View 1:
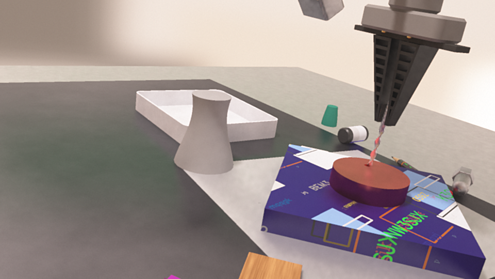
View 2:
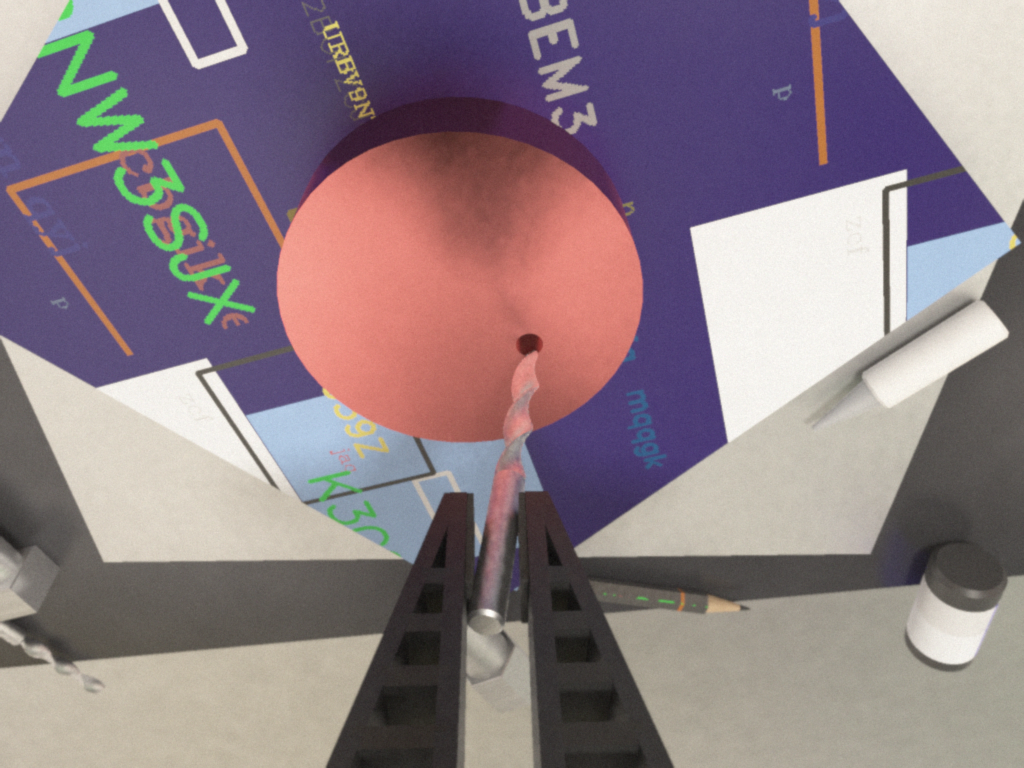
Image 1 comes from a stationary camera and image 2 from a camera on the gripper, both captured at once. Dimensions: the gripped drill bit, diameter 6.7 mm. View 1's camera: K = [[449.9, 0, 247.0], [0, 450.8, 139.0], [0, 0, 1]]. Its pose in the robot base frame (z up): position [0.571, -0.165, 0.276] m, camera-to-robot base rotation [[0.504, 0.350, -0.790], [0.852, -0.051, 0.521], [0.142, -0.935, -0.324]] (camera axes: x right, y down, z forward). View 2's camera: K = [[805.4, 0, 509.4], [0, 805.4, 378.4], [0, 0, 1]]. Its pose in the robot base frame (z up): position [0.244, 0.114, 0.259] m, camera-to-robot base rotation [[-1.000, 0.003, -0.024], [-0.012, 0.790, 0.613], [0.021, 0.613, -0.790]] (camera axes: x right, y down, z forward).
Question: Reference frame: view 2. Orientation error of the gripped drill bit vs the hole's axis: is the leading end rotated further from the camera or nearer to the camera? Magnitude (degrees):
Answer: 4° further

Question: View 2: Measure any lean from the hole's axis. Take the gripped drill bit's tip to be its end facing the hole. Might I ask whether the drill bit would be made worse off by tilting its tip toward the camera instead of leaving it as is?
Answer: No

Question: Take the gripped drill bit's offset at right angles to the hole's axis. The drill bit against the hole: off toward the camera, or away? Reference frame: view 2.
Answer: away

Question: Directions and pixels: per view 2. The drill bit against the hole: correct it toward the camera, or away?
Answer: toward the camera

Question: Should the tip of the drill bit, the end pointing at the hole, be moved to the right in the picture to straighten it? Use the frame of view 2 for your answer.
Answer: No

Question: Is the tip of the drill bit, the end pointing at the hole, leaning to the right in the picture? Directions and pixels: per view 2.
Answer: Yes
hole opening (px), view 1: x=367, y=165
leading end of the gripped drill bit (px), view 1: x=369, y=164
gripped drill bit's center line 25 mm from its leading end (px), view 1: x=376, y=146
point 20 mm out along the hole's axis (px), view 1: x=371, y=149
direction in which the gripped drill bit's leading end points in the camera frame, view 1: [-0.17, 0.88, 0.45]
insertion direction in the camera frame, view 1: [-0.14, 0.94, 0.32]
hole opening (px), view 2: x=529, y=344
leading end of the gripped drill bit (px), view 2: x=529, y=360
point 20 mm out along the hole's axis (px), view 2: x=533, y=395
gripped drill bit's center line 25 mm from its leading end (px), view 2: x=519, y=420
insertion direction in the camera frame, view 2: [-0.02, -0.61, 0.79]
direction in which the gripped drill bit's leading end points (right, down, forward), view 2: [0.11, -0.57, 0.82]
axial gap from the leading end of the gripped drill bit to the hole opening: 0 mm
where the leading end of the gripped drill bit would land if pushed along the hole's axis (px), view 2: x=529, y=359
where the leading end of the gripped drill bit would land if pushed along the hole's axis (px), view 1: x=369, y=165
